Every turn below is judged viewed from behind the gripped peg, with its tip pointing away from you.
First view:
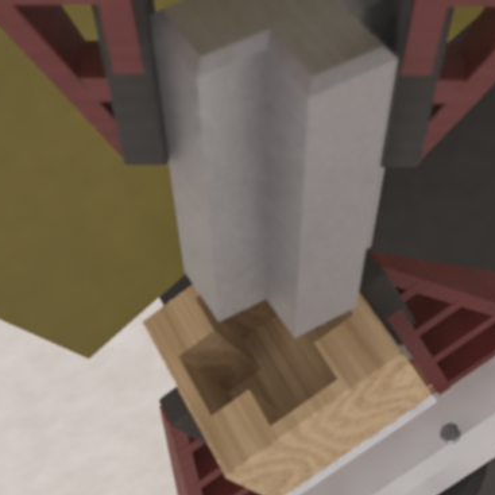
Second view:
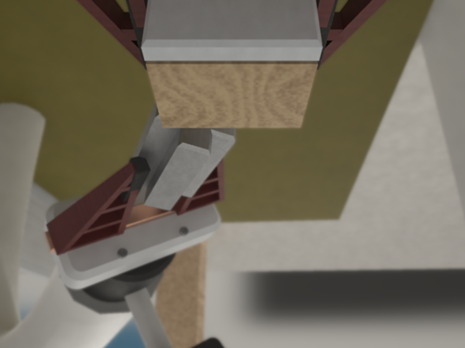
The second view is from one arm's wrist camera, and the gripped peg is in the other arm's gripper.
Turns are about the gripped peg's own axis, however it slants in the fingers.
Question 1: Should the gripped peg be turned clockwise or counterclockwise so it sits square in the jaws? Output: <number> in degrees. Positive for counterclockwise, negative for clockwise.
-31
